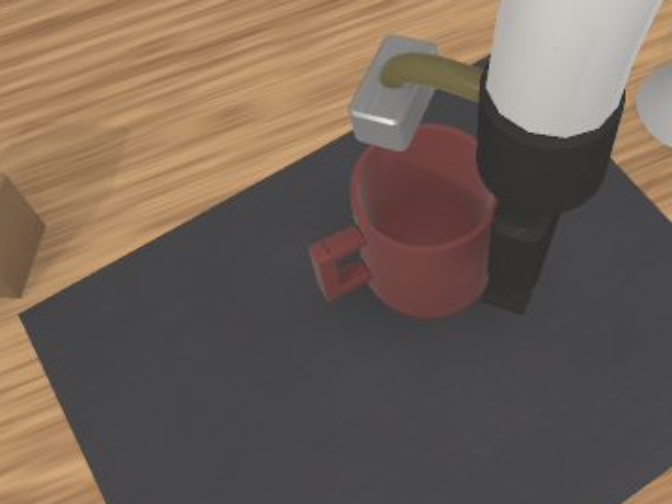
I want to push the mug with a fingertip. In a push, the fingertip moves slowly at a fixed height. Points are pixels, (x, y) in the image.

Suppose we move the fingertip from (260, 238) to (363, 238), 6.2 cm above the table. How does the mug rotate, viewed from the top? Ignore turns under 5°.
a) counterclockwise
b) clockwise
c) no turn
a
